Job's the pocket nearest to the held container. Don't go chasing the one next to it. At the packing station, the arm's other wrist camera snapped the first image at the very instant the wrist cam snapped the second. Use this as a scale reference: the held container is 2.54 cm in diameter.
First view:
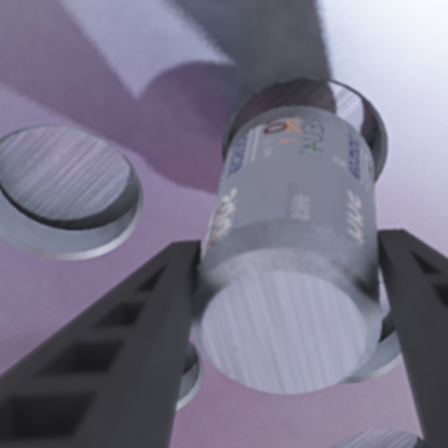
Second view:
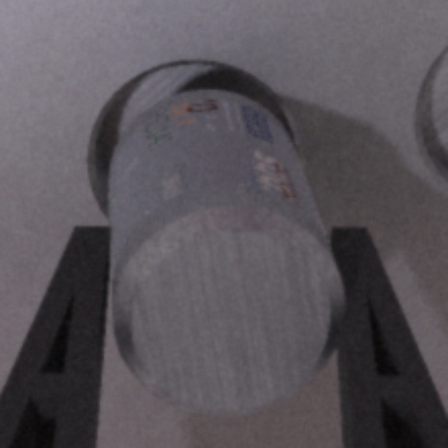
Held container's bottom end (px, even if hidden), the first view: x=299, y=164
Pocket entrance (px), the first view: x=305, y=150
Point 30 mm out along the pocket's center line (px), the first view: x=314, y=261
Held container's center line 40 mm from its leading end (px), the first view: x=284, y=331
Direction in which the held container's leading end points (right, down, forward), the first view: [0.02, -0.47, 0.88]
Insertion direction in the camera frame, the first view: [-0.06, -0.48, 0.88]
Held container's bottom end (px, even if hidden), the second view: x=203, y=173
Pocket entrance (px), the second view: x=195, y=162
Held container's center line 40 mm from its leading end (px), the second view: x=230, y=319
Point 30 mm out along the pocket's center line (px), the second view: x=190, y=260
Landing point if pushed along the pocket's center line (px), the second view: x=204, y=162
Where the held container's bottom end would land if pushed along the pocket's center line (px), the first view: x=299, y=151
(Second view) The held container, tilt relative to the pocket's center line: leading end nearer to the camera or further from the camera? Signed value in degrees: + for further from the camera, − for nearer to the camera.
0
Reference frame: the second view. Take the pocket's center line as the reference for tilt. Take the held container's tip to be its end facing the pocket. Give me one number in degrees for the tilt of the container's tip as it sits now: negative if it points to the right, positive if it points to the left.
+5°
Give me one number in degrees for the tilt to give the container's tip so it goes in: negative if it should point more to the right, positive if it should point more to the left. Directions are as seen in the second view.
-5°
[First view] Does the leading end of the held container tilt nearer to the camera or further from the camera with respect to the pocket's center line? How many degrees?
Further, 1°
